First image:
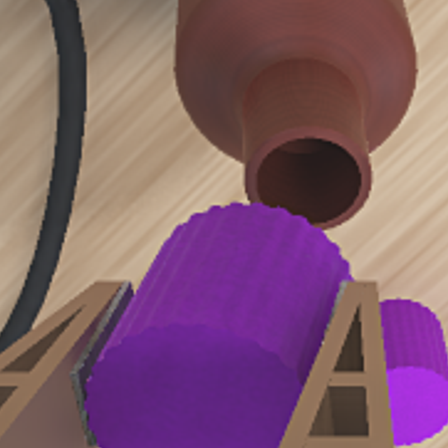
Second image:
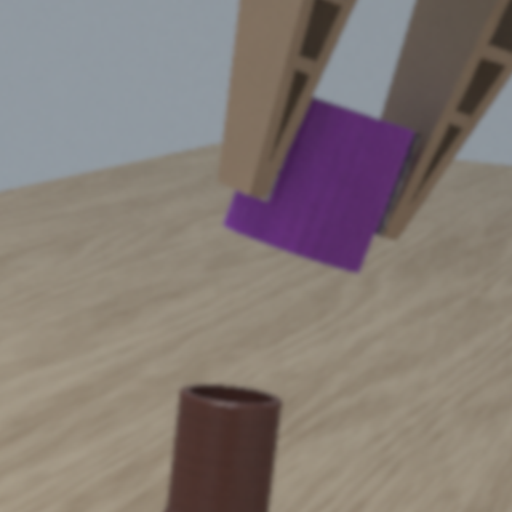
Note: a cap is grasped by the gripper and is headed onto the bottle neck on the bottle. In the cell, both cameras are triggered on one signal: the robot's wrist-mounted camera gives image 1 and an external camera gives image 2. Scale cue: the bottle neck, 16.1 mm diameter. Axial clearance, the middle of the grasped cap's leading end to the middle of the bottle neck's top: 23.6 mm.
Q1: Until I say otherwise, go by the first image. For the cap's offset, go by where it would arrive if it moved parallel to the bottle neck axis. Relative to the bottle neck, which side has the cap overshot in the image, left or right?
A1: Left

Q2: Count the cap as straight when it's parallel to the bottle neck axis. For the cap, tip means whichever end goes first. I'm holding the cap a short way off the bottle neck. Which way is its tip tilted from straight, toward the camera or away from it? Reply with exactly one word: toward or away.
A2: away

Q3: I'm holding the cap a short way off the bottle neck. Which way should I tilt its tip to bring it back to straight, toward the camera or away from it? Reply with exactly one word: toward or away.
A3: toward

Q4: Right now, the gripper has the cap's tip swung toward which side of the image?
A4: Right

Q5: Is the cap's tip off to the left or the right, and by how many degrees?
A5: The right, 13.6°

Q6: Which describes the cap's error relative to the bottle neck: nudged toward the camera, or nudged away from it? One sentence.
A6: It's nudged toward the camera.

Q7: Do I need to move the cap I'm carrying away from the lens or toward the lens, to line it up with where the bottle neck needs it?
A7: I need to move it away from the lens.
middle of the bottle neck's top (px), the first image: (309,182)
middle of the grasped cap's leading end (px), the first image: (256,289)
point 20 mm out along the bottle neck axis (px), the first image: (317,274)
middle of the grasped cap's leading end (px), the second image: (290,248)
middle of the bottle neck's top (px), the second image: (230,394)
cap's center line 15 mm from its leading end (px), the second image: (325,157)
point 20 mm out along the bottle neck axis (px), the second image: (245,269)
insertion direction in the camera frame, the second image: [-0.07, 0.97, 0.21]
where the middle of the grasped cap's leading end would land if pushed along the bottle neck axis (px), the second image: (272,396)
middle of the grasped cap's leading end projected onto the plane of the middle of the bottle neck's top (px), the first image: (253,177)
